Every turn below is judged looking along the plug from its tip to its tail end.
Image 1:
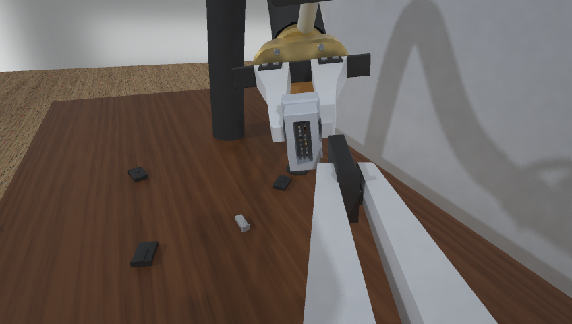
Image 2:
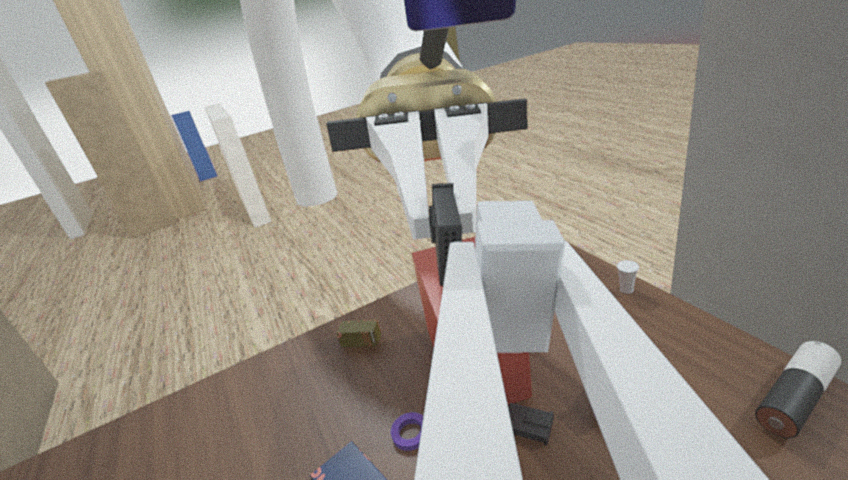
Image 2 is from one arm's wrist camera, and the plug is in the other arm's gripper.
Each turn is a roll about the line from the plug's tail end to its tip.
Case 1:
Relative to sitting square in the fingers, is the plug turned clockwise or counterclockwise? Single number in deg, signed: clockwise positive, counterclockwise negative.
4

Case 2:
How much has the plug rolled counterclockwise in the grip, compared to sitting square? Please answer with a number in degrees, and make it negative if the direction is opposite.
-4
